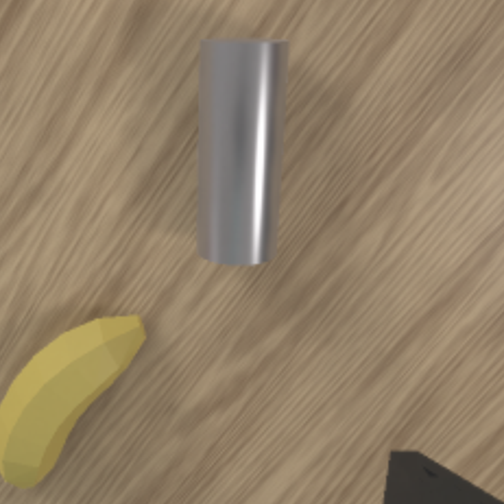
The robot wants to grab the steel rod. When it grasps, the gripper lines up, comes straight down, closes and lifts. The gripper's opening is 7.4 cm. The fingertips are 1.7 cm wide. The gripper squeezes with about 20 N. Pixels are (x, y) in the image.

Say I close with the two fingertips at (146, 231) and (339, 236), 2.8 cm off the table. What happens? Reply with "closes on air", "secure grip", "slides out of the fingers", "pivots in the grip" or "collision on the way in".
slides out of the fingers
